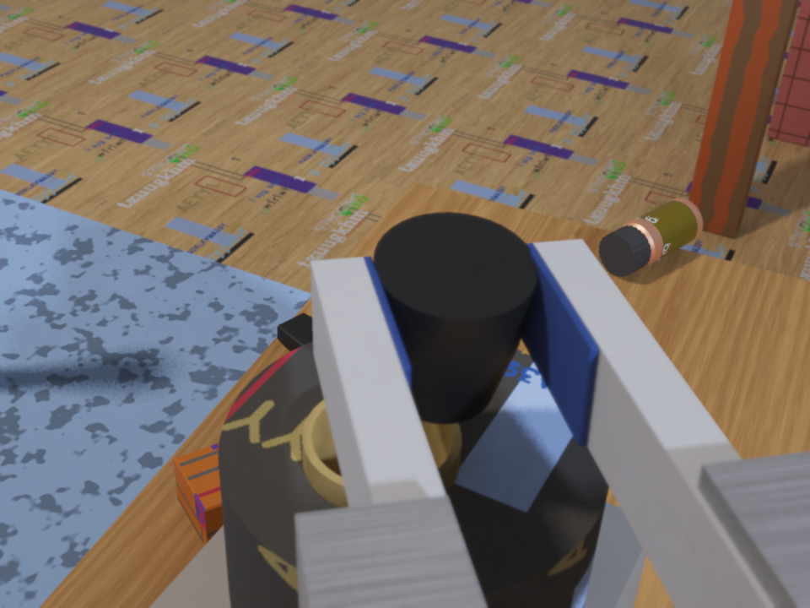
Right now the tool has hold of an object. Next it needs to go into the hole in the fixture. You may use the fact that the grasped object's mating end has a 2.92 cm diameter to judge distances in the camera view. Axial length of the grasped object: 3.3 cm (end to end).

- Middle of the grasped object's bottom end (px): [439, 383]
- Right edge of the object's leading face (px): [493, 387]
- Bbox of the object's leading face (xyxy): [385, 344, 493, 424]
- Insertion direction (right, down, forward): [-0.04, 0.81, 0.59]
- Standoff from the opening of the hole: 1.08 cm
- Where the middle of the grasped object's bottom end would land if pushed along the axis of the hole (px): [436, 421]

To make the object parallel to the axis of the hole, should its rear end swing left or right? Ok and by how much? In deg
2 deg left

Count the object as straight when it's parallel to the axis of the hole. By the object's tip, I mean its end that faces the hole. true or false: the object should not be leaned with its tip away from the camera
true

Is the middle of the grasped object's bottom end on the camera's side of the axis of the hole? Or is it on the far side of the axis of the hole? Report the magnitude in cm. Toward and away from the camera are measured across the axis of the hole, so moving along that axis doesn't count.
0.52 cm to the far side
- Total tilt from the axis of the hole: 7 deg
